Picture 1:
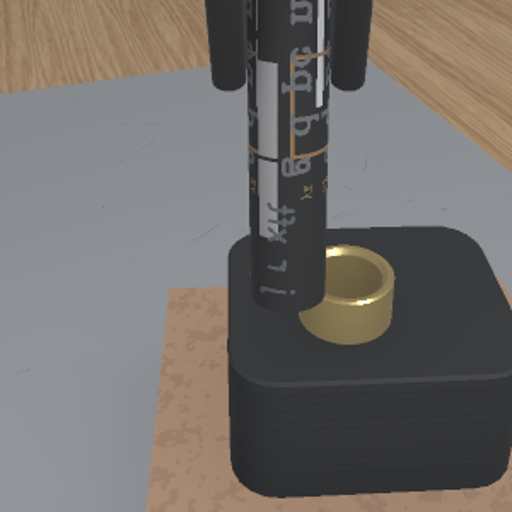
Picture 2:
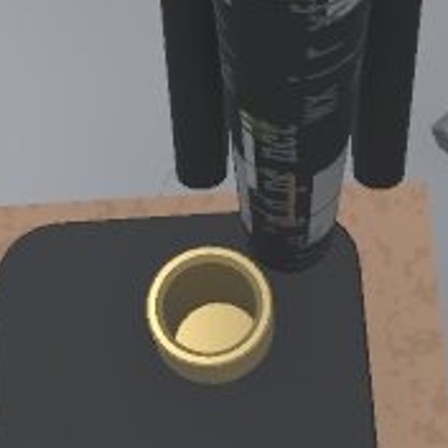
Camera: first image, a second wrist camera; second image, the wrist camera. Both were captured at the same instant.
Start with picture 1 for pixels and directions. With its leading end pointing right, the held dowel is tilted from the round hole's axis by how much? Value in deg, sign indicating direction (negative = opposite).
1
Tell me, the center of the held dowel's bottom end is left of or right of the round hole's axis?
Left
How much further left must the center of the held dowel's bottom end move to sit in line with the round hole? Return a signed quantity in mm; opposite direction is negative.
-10.9
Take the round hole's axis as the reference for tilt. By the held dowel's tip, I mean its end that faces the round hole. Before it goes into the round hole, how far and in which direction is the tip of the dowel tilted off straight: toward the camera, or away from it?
7° toward the camera
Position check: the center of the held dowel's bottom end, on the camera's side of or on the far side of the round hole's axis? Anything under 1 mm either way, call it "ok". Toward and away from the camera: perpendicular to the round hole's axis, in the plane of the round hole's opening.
Camera's side
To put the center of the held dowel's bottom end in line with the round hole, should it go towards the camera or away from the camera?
Away
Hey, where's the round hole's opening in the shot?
[347, 272]
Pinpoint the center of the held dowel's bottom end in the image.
[287, 291]
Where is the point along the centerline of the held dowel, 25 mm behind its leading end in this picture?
[288, 163]
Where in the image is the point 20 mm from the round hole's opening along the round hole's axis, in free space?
[351, 183]
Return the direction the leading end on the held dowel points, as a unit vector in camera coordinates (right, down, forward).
[0.00, 0.95, 0.31]
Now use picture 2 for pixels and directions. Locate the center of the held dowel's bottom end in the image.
[288, 228]
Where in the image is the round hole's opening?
[209, 304]
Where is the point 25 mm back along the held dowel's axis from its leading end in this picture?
[289, 175]
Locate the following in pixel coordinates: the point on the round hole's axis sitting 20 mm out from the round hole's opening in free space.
[198, 256]
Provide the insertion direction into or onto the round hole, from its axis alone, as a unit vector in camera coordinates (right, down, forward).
[0.01, 0.40, 0.92]
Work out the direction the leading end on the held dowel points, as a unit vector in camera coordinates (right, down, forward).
[0.00, 0.29, 0.96]
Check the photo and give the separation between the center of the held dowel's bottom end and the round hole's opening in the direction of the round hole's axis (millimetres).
3.6
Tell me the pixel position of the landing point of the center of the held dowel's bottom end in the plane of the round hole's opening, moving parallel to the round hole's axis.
[288, 237]
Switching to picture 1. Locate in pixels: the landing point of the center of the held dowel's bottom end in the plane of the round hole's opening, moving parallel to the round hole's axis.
[287, 307]
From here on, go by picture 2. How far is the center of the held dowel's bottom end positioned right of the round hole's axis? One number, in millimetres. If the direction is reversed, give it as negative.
12.6
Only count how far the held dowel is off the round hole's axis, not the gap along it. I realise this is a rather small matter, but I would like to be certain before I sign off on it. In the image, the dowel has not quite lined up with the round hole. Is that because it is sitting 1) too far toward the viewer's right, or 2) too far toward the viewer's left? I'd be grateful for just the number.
1
